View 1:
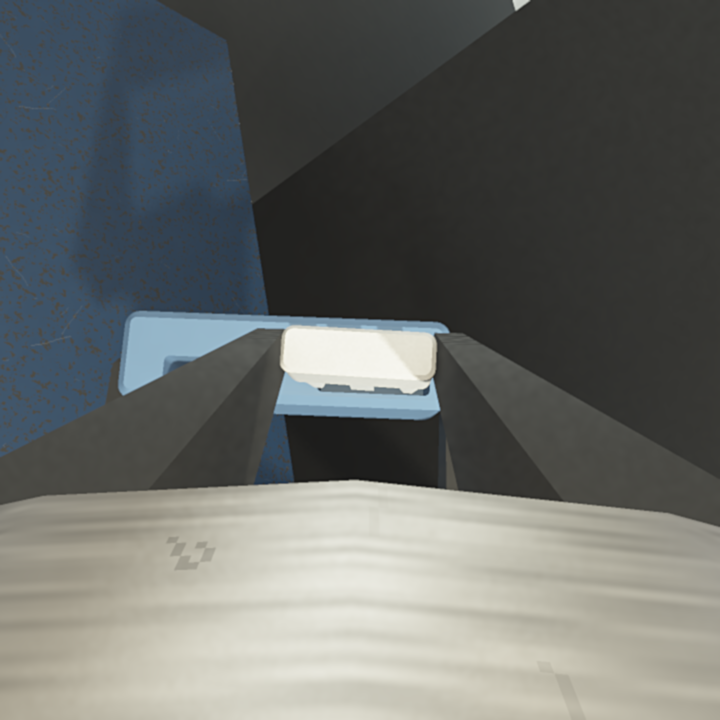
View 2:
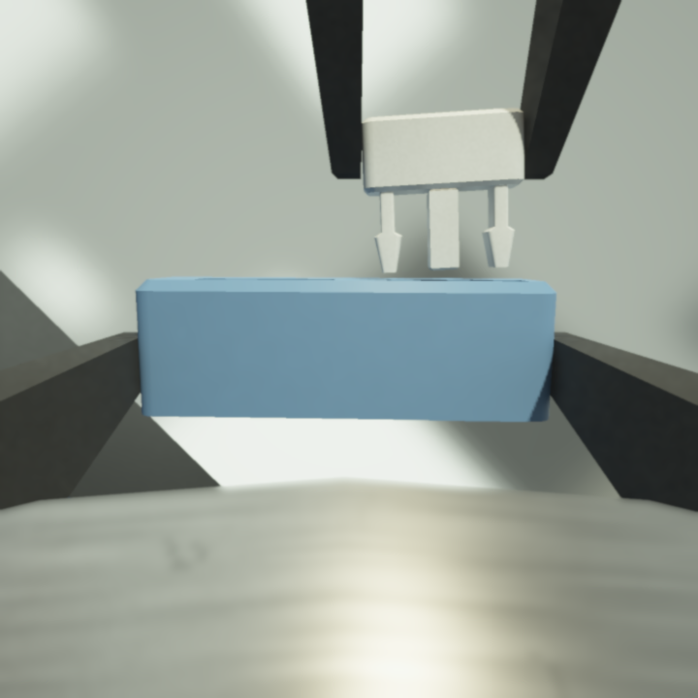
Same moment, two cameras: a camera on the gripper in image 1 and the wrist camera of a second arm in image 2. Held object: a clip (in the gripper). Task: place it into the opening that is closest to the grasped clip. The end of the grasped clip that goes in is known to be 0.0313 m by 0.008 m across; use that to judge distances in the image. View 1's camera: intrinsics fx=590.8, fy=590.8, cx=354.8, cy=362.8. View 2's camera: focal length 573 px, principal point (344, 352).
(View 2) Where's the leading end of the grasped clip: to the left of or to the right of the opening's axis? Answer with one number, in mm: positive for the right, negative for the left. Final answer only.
-2.9
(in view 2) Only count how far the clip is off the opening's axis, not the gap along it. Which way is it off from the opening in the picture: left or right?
Left
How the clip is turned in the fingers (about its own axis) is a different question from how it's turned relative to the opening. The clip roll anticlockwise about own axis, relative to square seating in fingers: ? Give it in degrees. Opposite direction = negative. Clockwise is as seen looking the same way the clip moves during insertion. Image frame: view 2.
-2
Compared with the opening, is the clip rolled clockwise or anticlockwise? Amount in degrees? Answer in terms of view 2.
clockwise, 2°
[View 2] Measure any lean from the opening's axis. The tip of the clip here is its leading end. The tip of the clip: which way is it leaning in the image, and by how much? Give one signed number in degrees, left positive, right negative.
-3°
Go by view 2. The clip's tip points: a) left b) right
b
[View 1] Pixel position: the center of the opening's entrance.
(373, 378)
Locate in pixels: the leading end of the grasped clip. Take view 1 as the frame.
(363, 376)
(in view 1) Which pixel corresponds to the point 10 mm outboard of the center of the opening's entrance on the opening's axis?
(374, 372)
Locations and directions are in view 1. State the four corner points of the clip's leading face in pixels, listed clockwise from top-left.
(315, 359), (414, 365), (413, 393), (312, 387)
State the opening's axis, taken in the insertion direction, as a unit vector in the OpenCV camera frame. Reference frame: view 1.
[0.00, 0.19, 0.98]
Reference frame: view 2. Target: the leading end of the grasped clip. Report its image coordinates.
(443, 269)
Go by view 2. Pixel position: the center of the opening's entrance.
(455, 280)
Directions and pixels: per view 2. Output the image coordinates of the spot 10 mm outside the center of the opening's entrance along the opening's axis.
(457, 236)
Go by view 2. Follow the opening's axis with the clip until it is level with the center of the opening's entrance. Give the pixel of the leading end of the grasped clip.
(442, 280)
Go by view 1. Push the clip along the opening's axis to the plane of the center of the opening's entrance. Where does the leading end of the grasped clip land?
(363, 377)
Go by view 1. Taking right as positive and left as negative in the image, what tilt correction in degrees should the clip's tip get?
-3°
